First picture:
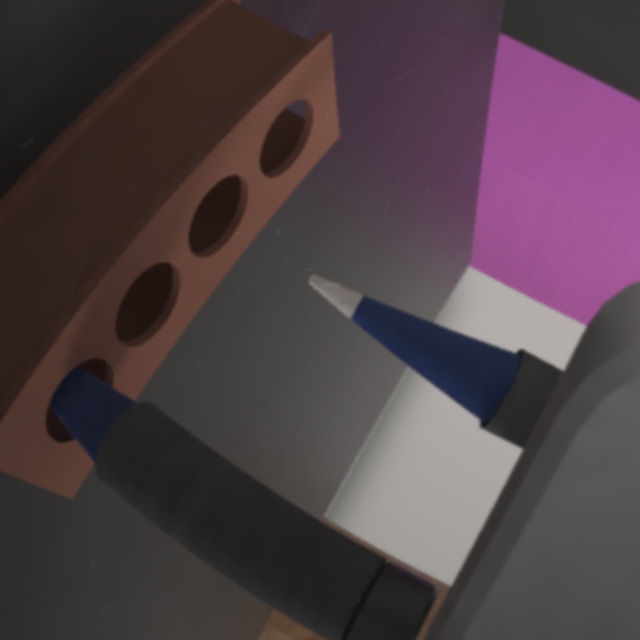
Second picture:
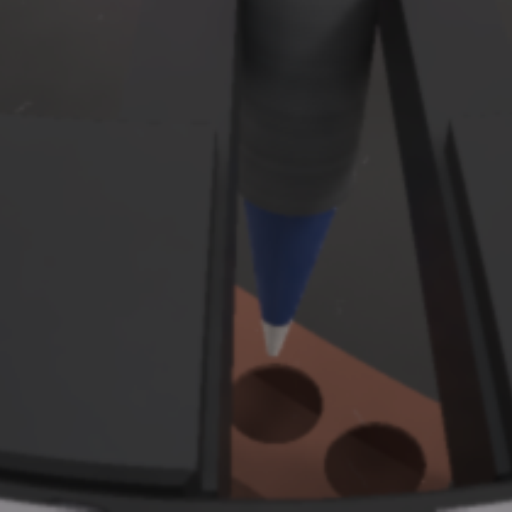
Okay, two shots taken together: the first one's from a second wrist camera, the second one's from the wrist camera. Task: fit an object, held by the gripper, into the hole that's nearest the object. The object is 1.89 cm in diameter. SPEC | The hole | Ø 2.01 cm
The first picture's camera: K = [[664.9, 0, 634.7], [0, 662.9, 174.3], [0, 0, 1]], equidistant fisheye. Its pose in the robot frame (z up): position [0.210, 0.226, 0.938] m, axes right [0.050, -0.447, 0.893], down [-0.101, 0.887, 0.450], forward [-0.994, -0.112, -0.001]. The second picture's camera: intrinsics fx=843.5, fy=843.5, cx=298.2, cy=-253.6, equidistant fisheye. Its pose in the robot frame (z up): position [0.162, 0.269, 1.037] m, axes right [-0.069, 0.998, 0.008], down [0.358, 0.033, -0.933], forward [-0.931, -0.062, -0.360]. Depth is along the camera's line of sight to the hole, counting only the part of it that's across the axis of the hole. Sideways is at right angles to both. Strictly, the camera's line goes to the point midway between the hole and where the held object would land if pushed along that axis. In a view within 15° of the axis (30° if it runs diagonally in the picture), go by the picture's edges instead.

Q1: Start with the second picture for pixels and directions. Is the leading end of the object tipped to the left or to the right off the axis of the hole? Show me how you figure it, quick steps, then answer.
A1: Leading end at (272, 352)
50 mm back along its center line: (295, 150)
If it were straight, that would be at (268, 194)
The difference has a component of 29.4 px to the right
At about 6.85 px/mm, that's 29.4 / 6.85 = 4.3 mm
Its rear end leans asin(4.3 / 50) = 5° that way, so its leading end points to the left
Final answer: Left
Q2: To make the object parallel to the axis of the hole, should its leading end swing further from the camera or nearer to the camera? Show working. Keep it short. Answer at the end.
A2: If it were straight, the object would be seen about 28° from end-on
It's seen about 39° from end-on
Its rear end leans 39 - 28 = 11° further from the camera, so its leading end points nearer to the camera
Final answer: Further
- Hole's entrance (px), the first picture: (219, 216)
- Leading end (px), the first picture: (310, 278)
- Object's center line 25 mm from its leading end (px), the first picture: (416, 342)
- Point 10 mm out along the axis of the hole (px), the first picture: (253, 239)
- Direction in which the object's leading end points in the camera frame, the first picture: [-0.83, -0.52, -0.19]
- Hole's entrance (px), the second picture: (274, 403)
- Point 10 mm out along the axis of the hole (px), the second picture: (273, 383)
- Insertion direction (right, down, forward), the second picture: [-0.01, 0.93, 0.36]
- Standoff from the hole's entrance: 26.2 mm
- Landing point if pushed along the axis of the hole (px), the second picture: (274, 406)
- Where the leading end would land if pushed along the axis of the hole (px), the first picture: (216, 217)
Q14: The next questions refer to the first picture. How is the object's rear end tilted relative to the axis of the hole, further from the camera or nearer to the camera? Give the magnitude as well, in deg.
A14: Further, 12 degrees
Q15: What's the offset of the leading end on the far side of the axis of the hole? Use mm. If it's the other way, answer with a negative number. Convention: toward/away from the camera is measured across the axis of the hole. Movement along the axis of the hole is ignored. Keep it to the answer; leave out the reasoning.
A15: -0.9
